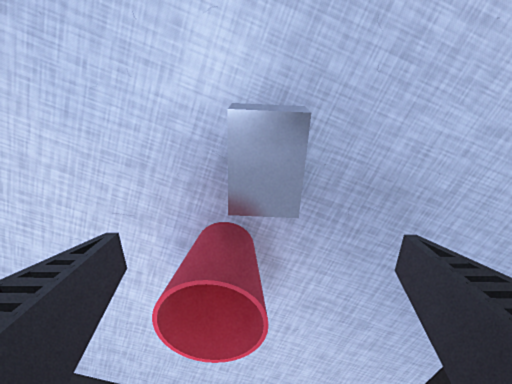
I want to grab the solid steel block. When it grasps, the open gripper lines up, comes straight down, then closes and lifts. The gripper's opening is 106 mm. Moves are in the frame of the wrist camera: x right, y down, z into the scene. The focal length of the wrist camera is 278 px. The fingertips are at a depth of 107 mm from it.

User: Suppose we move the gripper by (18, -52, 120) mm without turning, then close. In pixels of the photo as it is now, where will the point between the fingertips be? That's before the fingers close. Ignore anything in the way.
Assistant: (279, 156)

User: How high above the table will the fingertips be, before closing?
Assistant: 17 mm

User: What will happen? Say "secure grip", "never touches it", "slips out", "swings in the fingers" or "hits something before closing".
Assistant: secure grip

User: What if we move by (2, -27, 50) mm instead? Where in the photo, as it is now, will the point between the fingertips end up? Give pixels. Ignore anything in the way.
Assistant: (262, 185)

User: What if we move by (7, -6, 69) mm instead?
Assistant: (269, 219)

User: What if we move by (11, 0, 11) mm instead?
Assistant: (286, 246)

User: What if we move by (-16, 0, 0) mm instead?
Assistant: (219, 252)
